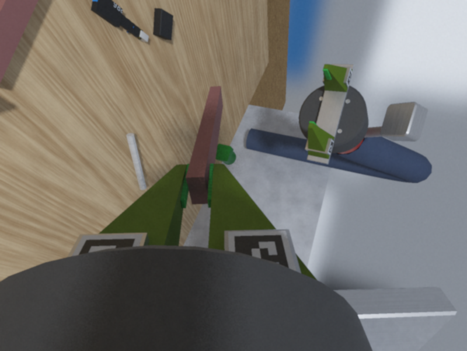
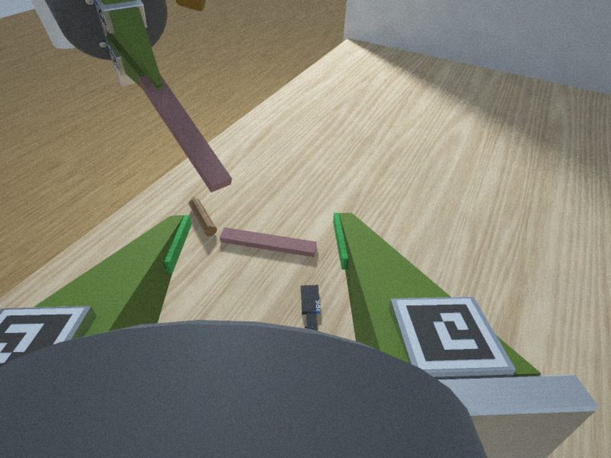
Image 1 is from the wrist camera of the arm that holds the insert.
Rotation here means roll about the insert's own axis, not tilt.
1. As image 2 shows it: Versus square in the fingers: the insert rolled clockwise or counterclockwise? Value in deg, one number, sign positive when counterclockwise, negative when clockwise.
-5
